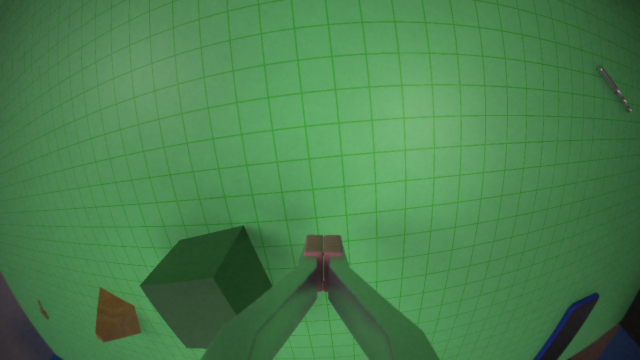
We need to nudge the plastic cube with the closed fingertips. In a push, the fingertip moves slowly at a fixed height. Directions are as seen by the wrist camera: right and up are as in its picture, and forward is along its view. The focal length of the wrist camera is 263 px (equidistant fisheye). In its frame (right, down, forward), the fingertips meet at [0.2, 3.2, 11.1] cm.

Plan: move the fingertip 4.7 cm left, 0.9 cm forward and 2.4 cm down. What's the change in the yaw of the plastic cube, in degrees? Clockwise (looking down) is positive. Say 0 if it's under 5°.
0

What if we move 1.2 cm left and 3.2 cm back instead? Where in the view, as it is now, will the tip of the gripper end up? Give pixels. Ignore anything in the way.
[287, 281]

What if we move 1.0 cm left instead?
[301, 254]

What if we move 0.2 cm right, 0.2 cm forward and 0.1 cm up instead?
[329, 250]

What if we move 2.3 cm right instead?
[376, 253]
